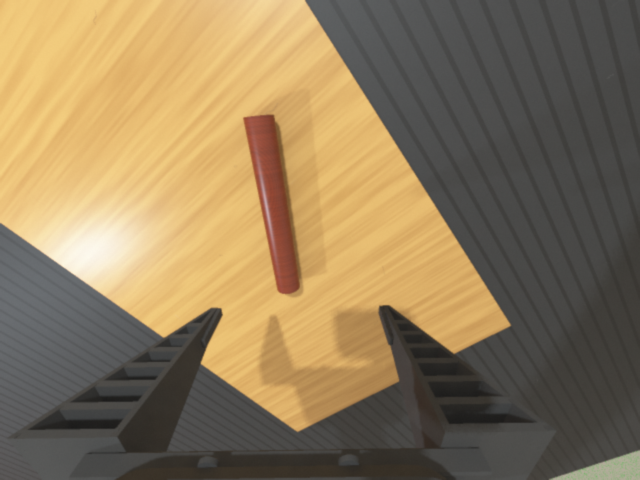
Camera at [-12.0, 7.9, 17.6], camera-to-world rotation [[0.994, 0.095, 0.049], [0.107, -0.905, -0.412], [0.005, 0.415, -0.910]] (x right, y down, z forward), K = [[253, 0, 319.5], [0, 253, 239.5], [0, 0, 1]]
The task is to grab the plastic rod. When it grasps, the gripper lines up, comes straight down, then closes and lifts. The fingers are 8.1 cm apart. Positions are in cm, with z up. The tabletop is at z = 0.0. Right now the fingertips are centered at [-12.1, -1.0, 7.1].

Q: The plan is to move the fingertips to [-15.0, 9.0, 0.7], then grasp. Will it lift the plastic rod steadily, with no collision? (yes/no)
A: no

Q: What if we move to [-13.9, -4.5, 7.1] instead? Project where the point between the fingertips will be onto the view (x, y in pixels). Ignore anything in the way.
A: [264, 355]

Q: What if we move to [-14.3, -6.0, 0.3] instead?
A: [274, 301]

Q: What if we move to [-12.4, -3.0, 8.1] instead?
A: [289, 353]

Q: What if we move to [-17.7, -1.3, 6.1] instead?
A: [198, 293]
